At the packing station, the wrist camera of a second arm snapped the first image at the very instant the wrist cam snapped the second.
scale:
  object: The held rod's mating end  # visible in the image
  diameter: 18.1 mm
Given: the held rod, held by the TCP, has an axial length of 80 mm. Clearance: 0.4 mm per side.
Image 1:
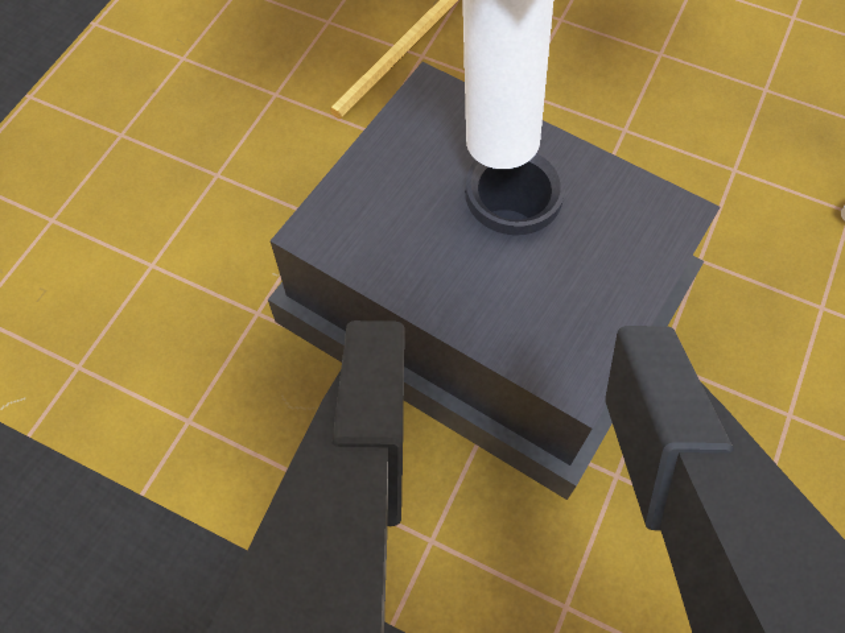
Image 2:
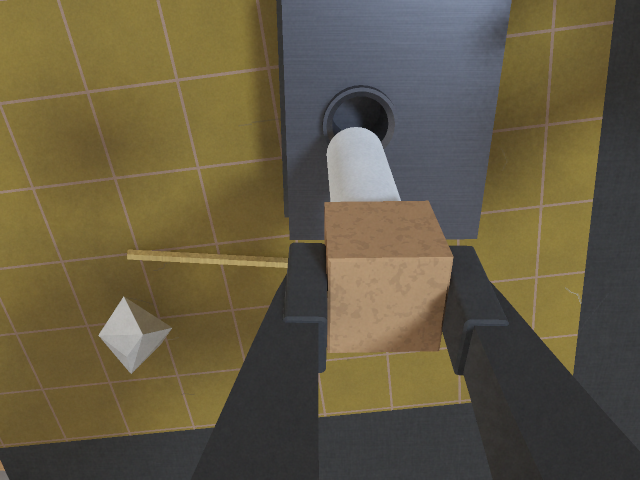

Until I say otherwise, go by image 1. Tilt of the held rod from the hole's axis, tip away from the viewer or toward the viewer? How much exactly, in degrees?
toward, 0.7 degrees
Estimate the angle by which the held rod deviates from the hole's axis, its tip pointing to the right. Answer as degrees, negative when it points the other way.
4.3
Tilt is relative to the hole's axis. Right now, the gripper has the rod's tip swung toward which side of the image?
Right
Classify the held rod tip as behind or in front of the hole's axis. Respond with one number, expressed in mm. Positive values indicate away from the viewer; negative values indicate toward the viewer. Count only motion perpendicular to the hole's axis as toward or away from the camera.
4.7
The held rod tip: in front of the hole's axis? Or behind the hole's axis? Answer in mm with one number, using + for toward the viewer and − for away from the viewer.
-4.7
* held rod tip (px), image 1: (503, 139)
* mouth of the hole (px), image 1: (515, 184)
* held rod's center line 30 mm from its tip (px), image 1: (506, 47)
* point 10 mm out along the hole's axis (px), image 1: (520, 160)
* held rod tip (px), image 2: (354, 154)
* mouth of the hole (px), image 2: (360, 126)
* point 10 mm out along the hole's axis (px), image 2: (362, 134)
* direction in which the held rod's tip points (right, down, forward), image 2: [-0.02, -0.51, 0.86]
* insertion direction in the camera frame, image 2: [0.00, -0.45, 0.90]
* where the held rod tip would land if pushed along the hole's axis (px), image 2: (352, 144)
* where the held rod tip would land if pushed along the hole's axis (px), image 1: (499, 166)
